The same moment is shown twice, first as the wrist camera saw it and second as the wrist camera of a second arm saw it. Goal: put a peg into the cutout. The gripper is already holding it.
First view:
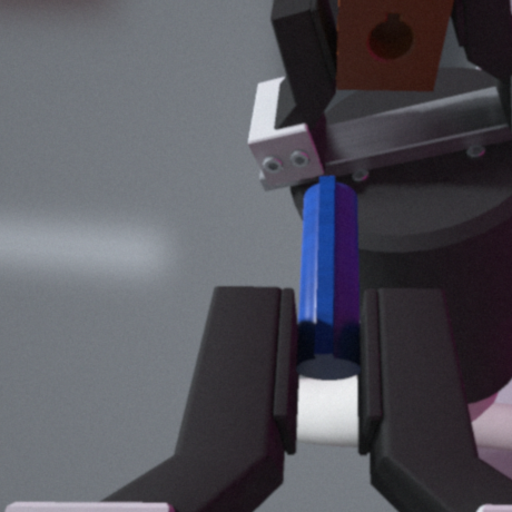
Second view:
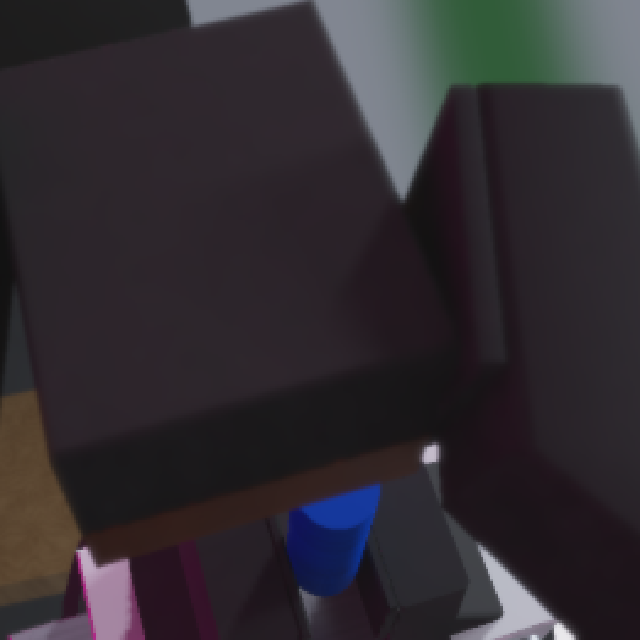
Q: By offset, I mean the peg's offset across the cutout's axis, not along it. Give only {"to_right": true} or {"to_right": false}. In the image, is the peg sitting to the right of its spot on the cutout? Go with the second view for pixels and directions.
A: {"to_right": true}
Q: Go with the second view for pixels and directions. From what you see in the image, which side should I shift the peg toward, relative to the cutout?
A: The left
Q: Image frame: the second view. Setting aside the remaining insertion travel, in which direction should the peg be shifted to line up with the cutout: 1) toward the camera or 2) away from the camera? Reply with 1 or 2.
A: 1
